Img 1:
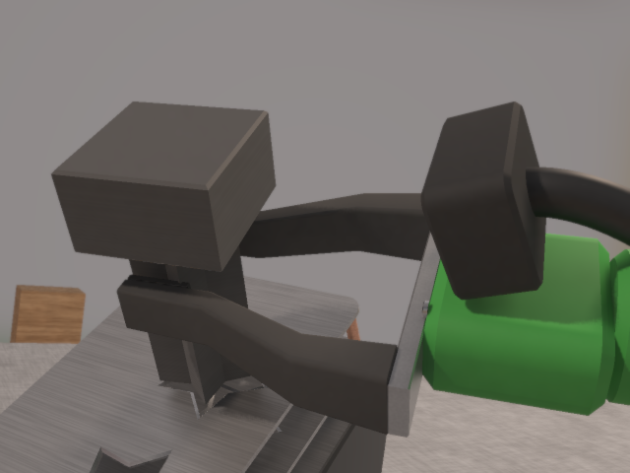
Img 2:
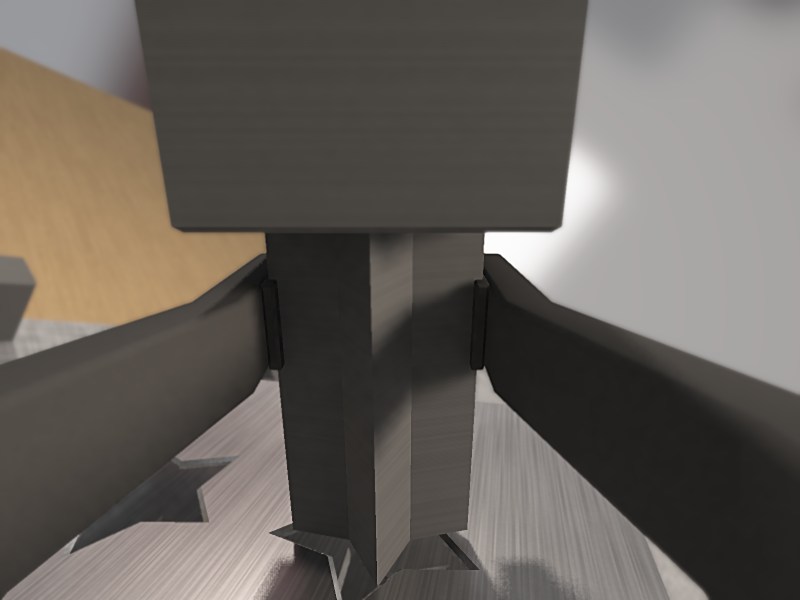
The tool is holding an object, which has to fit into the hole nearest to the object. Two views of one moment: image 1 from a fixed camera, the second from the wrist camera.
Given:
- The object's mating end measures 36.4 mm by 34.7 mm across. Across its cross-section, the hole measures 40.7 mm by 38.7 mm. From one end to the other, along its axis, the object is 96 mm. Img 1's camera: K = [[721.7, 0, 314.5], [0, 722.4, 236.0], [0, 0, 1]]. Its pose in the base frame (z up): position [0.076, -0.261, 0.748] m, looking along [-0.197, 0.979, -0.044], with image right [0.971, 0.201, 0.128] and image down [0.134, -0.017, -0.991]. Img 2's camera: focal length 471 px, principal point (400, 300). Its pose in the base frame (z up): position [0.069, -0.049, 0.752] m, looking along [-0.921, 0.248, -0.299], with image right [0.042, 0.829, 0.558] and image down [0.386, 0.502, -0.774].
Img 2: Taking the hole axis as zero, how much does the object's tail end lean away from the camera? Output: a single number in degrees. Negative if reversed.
-7

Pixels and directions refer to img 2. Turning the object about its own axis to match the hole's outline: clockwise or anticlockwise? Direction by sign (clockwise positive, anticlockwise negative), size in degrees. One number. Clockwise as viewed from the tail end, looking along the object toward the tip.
13

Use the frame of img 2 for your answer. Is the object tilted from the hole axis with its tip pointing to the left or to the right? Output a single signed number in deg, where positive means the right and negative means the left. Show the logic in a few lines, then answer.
Tip at (381, 508)
50 mm back along its center line: (377, 294)
If it were straight, that would be at (380, 286)
The difference has a component of 2.7 px to the left
At about 5.21 px/mm, that's 2.7 / 5.21 = 0.5 mm
Its tail end leans asin(0.5 / 50) = 1° that way, so its tip points to the right
So: 1
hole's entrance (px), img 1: (217, 372)
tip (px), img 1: (210, 366)
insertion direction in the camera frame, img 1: [0.18, 0.83, 0.53]
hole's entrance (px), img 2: (378, 526)
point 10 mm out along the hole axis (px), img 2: (377, 485)
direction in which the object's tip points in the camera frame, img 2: [0.00, 0.94, 0.33]
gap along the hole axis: 2.6 mm
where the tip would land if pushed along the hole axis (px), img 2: (381, 518)
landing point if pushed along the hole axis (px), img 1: (212, 371)

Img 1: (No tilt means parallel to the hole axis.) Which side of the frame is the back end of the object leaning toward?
Right

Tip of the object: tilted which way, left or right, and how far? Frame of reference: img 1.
6° to the left

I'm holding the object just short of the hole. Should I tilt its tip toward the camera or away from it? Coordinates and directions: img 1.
Toward the camera.

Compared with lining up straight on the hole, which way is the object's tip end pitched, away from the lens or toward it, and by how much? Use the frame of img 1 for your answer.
Away from the lens, 4°
